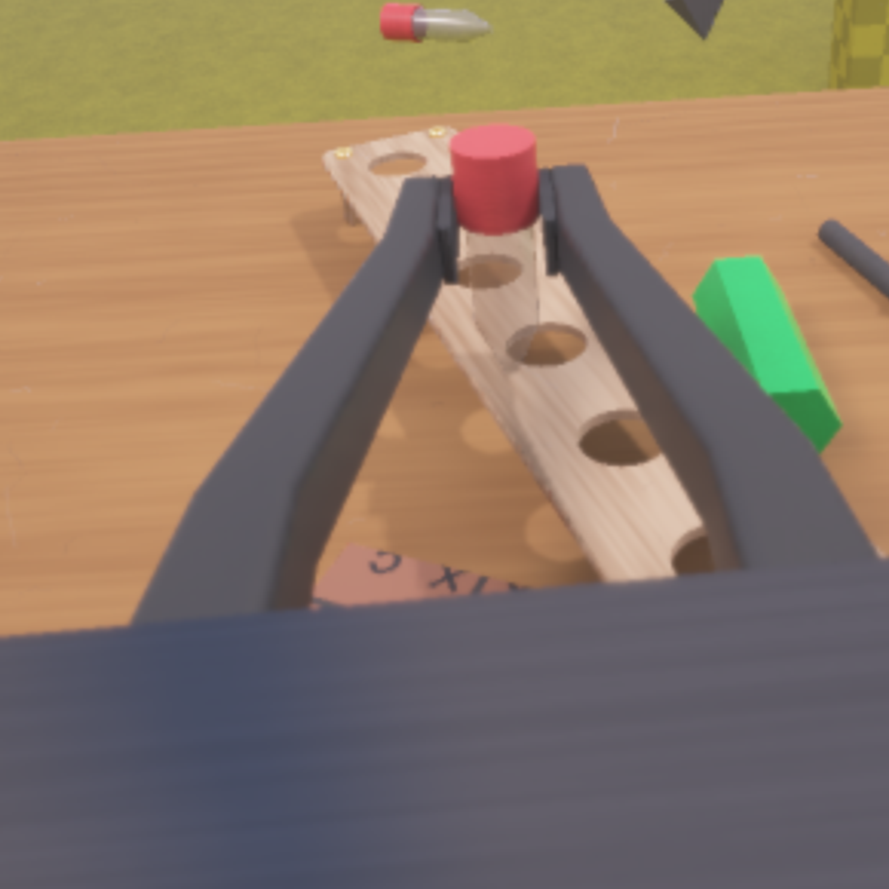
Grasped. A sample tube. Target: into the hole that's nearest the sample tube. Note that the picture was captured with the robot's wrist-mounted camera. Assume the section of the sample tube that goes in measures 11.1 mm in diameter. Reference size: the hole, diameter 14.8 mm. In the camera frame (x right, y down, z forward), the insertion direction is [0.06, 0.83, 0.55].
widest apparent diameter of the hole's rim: 82 px
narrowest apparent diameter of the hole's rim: 44 px
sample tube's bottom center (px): (511, 368)

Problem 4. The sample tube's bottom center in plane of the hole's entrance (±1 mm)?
yes
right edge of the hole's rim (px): (587, 340)
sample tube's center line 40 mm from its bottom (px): (493, 154)

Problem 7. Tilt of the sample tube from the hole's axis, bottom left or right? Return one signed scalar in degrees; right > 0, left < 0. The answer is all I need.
-0.8
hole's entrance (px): (546, 344)
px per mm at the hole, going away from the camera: 3.0

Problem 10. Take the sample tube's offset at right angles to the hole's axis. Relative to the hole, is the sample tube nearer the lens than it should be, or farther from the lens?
Nearer

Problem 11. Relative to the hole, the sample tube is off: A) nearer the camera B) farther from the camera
A

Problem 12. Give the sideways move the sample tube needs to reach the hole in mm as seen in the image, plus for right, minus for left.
+7 mm

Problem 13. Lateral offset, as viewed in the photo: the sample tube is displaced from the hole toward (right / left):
Left
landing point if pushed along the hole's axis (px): (511, 369)
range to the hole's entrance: 19.9 cm
